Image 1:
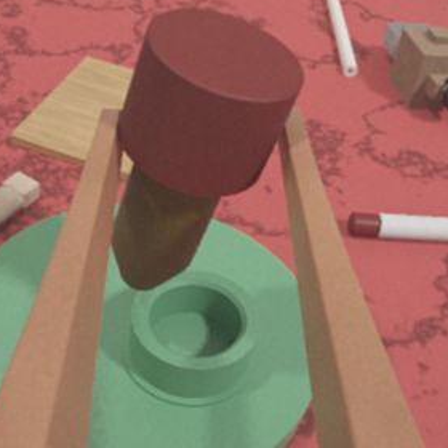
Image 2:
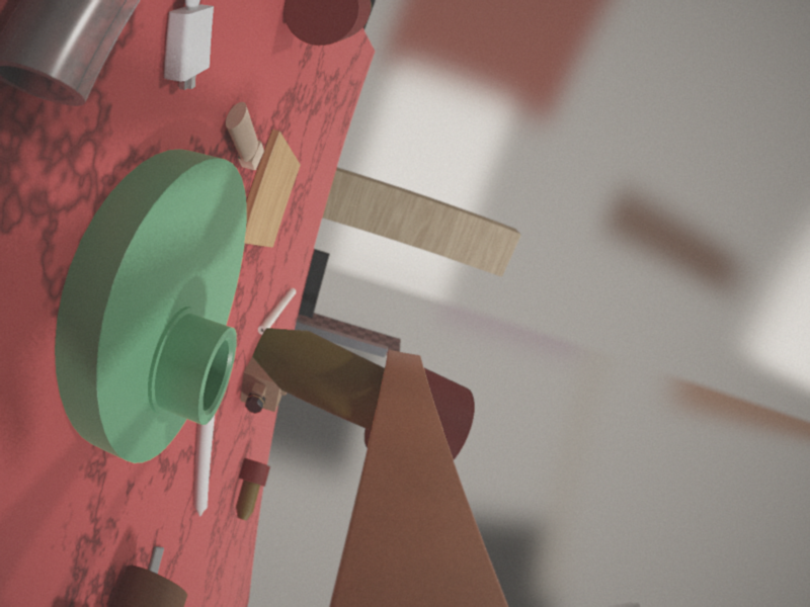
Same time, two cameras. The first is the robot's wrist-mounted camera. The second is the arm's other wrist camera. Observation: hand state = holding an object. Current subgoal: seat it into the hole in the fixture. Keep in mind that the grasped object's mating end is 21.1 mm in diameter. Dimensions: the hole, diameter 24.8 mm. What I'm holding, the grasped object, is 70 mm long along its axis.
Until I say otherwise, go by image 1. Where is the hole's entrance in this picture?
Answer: (196, 316)

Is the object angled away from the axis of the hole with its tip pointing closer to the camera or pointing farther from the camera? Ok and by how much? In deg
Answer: 0°

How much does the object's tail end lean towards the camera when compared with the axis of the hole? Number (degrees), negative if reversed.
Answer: 0

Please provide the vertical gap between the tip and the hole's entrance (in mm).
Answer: 11.1

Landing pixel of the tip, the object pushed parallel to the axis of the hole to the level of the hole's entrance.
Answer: (137, 301)

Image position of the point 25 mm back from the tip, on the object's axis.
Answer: (165, 210)

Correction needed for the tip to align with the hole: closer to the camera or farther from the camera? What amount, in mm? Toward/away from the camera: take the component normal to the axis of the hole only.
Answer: 2.8 mm closer

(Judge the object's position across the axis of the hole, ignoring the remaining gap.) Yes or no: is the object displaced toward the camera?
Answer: No

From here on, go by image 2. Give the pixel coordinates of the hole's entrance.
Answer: (218, 376)

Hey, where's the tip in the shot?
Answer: (259, 342)

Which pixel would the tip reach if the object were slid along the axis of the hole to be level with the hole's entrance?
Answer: (227, 331)

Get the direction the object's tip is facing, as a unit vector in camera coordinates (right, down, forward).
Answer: [-0.87, -0.45, -0.20]

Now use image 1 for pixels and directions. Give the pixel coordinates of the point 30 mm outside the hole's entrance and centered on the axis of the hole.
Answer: (209, 242)

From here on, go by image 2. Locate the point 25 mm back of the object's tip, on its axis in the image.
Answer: (329, 376)

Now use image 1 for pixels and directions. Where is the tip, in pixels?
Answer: (139, 275)

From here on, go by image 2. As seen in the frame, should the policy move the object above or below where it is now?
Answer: Below
